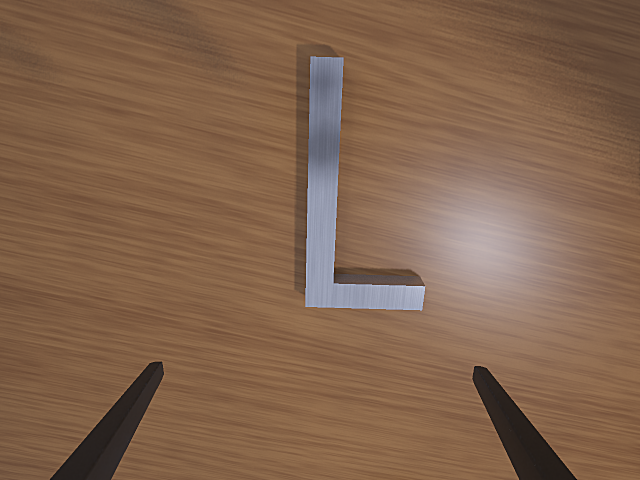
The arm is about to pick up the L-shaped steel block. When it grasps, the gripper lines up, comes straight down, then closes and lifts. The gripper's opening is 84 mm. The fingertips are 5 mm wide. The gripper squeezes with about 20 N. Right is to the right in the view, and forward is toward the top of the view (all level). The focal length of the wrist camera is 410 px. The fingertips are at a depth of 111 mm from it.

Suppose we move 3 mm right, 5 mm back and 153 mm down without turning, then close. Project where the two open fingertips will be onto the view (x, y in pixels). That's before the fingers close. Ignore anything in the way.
[257, 217] and [392, 219]

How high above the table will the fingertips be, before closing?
8 mm

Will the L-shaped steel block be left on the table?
No
